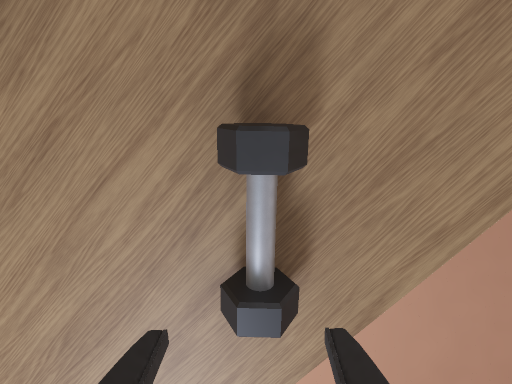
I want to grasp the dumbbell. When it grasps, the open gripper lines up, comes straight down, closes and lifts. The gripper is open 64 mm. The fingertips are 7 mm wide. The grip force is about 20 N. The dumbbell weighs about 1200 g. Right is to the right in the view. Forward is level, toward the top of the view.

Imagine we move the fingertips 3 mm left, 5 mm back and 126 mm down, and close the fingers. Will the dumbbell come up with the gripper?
Yes
